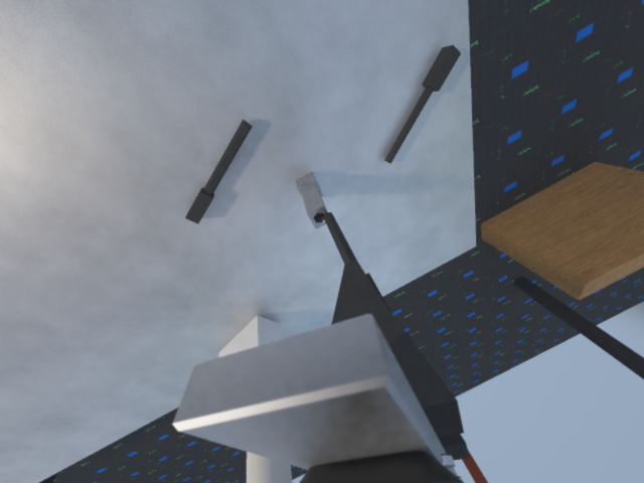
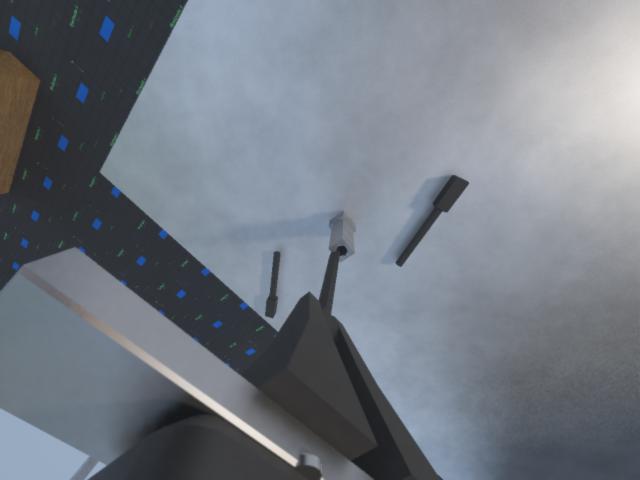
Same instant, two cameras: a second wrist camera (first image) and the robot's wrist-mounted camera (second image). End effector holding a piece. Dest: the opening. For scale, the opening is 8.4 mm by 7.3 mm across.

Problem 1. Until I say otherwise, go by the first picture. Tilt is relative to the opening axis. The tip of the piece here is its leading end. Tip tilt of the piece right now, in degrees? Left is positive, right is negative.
+2°

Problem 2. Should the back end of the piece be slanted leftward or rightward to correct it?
It should be slanted leftward.

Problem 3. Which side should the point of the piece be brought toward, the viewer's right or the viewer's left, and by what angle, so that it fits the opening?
The viewer's right, 2°

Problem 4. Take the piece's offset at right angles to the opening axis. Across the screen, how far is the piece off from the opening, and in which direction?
6 mm to the right

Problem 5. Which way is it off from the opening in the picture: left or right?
Right

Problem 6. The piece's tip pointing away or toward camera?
toward
